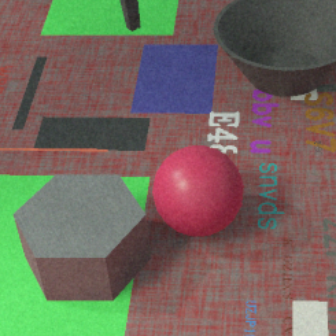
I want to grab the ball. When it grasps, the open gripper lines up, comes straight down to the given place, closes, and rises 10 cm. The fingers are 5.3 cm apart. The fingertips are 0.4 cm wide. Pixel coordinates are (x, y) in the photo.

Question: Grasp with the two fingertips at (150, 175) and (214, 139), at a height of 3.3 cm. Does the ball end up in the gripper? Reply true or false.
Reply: false
